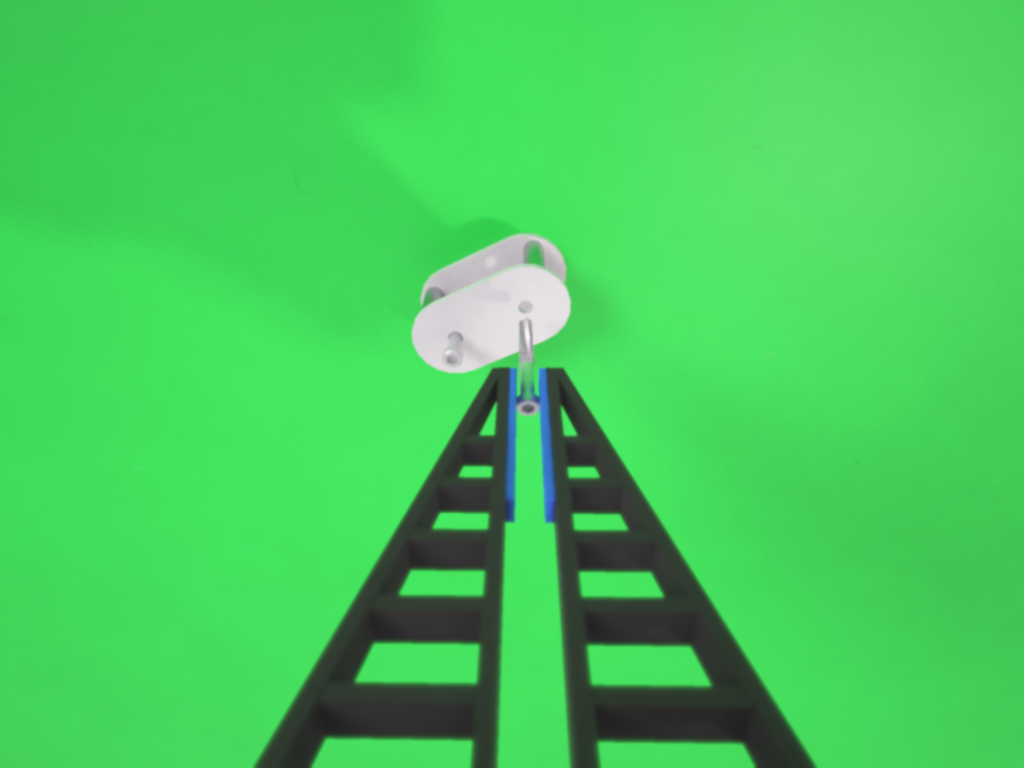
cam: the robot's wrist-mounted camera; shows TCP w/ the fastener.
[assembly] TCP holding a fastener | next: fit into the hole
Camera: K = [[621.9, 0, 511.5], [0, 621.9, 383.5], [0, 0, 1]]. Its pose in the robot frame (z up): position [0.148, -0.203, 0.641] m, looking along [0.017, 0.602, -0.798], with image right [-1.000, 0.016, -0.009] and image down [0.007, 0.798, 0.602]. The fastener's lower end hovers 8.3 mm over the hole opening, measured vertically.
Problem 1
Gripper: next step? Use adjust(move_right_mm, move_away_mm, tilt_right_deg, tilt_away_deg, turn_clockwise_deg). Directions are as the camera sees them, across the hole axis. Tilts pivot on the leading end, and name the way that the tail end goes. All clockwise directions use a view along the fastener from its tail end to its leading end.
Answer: adjust(0.1, 0.9, -1, -7, 0)

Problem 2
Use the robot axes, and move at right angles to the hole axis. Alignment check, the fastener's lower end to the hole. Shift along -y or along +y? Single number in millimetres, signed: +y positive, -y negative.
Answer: 0.9

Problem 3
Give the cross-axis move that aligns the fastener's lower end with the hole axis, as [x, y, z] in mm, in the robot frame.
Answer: [-0.1, 0.9, 0.0]

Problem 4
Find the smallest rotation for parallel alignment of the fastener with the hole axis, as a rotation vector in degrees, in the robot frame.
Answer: [7, 1, 0]

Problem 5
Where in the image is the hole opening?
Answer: (525, 307)

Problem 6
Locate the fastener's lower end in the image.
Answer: (525, 322)

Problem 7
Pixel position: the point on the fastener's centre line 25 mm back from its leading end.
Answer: (528, 406)

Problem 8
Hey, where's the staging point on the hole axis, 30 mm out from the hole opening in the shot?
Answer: (526, 386)

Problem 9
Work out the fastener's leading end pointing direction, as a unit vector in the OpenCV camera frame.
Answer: [0.00, -0.70, 0.71]

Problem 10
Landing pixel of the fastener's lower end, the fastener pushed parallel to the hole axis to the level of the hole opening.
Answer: (525, 303)
